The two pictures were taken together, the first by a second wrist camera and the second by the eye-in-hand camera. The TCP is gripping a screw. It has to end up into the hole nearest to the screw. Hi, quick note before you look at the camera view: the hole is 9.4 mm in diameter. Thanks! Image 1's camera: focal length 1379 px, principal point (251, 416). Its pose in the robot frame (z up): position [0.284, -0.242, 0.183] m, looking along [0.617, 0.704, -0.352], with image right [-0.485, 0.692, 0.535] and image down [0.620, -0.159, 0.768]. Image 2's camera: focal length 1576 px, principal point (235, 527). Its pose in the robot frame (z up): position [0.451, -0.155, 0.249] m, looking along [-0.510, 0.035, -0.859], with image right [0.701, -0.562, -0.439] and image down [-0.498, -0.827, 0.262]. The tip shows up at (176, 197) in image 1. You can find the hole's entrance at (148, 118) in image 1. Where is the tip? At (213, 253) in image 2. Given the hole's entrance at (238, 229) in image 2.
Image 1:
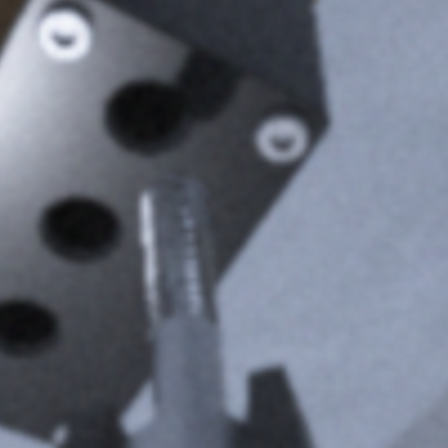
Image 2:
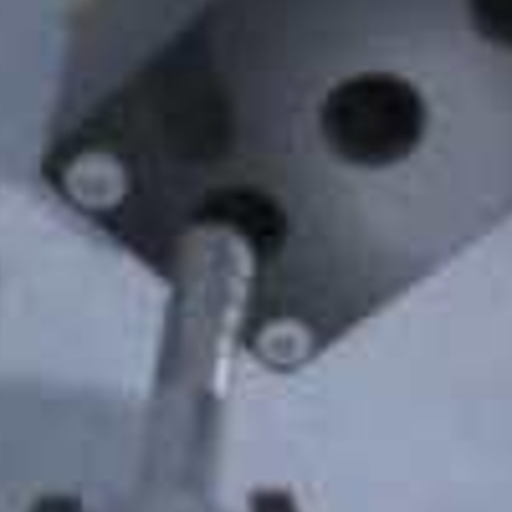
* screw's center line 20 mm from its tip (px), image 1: (183, 301)
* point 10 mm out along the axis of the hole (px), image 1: (146, 163)
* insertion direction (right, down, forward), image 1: [-0.03, -0.71, 0.71]
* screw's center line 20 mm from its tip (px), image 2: (195, 369)
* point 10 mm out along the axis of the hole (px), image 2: (235, 281)
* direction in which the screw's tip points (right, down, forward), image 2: [0.08, -0.69, 0.72]
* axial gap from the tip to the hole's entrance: 0.0117 m
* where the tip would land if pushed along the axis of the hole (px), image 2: (217, 193)
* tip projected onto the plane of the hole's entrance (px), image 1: (177, 144)
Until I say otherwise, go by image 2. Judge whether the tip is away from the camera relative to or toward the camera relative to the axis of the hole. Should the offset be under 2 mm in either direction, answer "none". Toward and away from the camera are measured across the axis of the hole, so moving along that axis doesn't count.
toward
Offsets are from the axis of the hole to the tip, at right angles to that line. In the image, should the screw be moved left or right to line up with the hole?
Right
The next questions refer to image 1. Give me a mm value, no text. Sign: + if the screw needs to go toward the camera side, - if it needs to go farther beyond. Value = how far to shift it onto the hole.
3.8
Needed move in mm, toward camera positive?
3.8 mm
